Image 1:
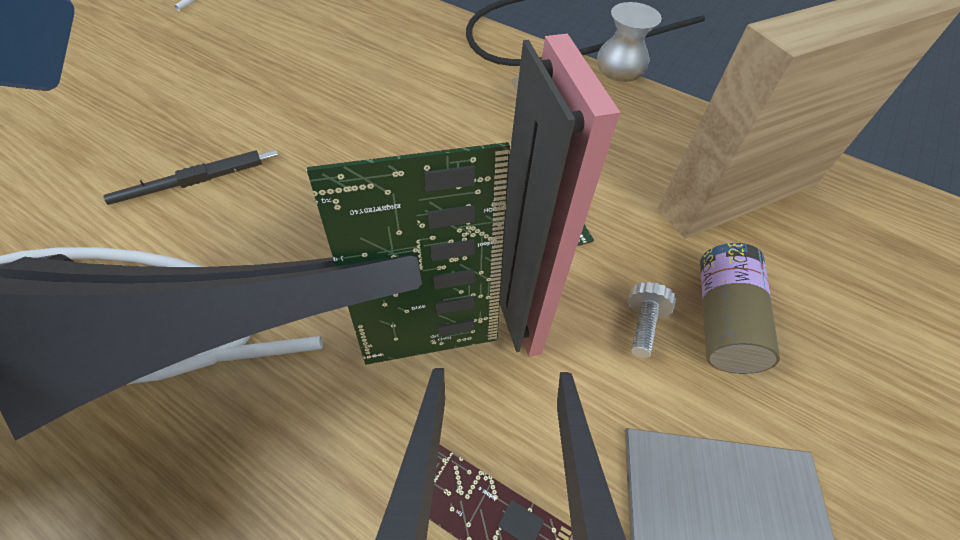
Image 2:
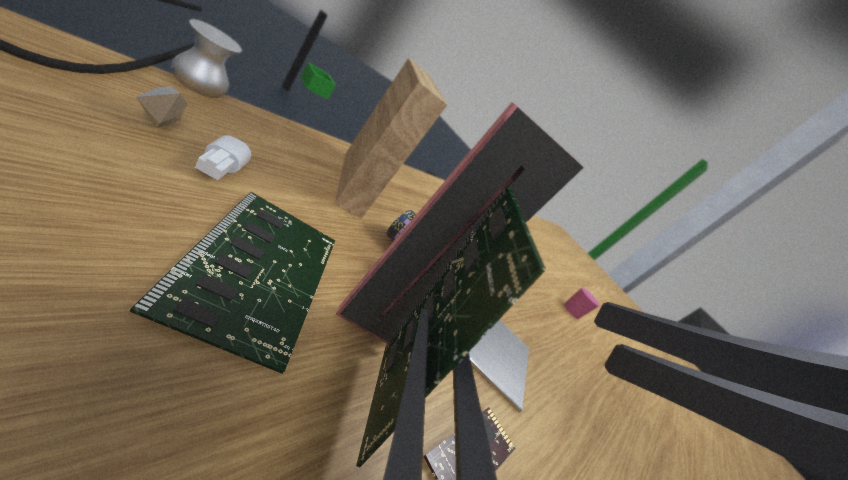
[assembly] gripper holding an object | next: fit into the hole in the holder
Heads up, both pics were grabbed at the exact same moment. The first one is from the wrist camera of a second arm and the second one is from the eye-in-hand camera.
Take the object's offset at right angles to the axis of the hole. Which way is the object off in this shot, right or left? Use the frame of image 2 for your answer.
It's off to the left.

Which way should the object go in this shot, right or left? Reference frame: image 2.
It should go right.

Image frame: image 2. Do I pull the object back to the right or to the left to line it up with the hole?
right

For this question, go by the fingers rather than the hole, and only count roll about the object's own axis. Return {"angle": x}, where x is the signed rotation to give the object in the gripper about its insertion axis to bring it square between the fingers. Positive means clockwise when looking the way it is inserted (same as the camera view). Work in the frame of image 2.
{"angle": -30}

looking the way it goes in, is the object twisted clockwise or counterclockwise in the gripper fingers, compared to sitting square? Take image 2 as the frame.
clockwise

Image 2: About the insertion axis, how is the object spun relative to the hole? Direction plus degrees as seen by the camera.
CCW 7°

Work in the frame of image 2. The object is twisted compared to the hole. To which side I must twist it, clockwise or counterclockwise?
Clockwise

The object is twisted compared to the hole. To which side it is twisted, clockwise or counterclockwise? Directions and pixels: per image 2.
Counterclockwise

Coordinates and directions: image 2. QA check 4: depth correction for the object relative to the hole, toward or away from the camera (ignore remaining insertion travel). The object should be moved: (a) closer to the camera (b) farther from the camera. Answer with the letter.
a

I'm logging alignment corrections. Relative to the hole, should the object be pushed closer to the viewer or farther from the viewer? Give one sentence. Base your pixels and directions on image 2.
It should be pushed closer to the viewer.

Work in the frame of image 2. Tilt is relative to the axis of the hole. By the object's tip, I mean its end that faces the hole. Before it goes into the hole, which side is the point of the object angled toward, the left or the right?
It's angled toward the right.
